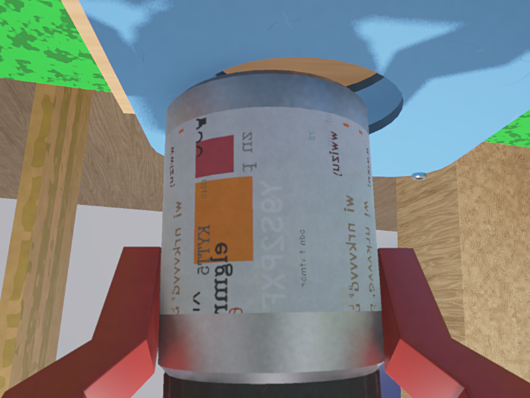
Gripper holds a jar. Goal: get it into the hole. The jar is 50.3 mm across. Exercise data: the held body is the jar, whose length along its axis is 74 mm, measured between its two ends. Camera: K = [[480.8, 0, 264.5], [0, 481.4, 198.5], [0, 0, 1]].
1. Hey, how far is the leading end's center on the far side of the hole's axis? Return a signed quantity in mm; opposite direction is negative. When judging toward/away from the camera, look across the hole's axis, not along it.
-0.4
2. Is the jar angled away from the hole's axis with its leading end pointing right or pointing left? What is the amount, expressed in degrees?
3 deg left
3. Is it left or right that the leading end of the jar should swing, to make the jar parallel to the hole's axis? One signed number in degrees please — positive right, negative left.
3
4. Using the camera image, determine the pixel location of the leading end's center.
[266, 114]
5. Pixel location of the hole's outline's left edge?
[197, 106]
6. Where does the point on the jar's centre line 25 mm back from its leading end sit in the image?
[268, 209]
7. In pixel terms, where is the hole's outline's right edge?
[400, 113]
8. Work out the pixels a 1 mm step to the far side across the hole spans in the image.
1.6
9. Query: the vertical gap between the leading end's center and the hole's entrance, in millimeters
1.5
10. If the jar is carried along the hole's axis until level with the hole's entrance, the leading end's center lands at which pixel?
[266, 108]
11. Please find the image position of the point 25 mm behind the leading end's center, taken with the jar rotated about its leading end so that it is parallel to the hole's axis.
[262, 209]
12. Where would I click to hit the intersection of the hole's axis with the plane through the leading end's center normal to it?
[297, 115]
